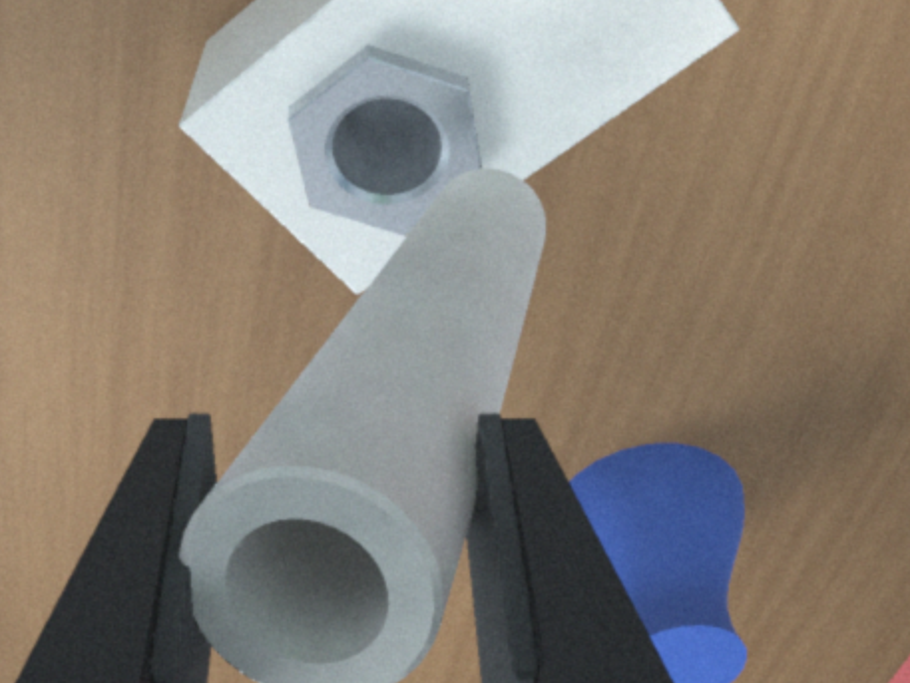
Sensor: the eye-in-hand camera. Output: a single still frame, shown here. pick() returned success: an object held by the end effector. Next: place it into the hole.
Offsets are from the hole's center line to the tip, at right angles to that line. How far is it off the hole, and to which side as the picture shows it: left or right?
16.8 mm to the right
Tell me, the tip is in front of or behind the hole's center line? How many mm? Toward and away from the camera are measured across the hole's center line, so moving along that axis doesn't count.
4.6 mm behind
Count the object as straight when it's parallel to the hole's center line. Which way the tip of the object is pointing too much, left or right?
It points too much to the right.
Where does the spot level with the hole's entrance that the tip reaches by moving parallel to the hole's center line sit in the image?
[479, 166]
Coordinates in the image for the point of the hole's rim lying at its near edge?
[381, 102]
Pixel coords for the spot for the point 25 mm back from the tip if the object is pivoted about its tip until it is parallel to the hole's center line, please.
[500, 313]
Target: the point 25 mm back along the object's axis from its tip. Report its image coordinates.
[470, 261]
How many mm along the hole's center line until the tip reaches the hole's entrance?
20.7 mm
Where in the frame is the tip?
[488, 225]
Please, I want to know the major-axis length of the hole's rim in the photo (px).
110
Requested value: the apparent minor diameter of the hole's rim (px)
96
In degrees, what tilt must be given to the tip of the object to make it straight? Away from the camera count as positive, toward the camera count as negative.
-20.6°
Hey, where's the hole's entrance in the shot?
[387, 151]
